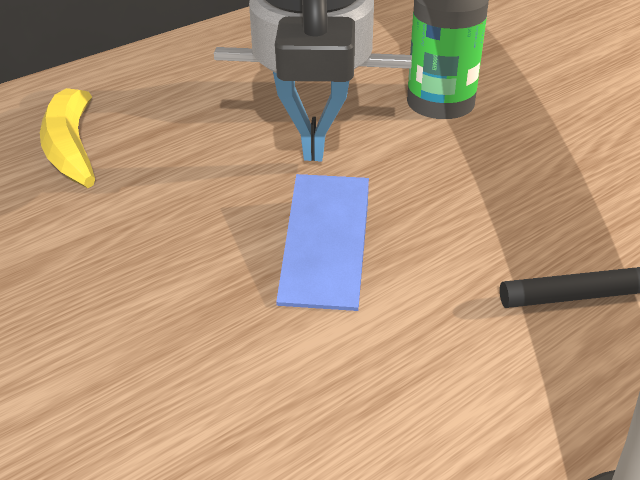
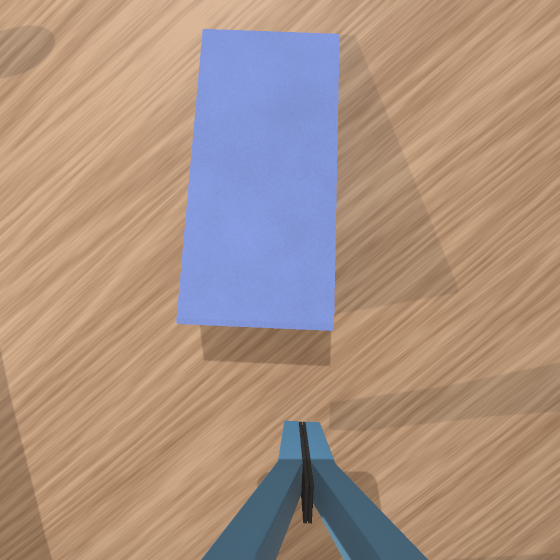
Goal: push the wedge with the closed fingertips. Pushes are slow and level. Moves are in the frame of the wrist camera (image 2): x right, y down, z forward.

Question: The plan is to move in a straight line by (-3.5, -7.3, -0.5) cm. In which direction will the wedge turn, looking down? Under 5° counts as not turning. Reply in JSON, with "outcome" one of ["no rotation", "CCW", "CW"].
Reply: {"outcome": "CW"}

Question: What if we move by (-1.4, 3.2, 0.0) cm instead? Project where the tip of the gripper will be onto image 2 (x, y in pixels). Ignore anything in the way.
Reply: (265, 519)

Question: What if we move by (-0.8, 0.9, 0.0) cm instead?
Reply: (280, 458)
